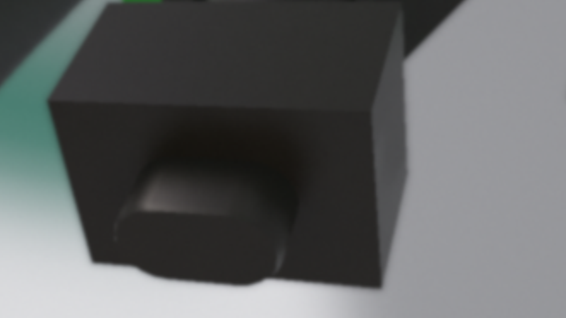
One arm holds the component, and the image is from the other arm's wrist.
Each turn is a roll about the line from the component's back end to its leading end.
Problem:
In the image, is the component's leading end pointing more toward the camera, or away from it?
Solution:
Toward
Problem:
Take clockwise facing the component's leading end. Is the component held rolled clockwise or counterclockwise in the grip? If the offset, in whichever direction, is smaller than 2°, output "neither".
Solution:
Clockwise
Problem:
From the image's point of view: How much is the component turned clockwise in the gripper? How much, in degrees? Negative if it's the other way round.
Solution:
9.4
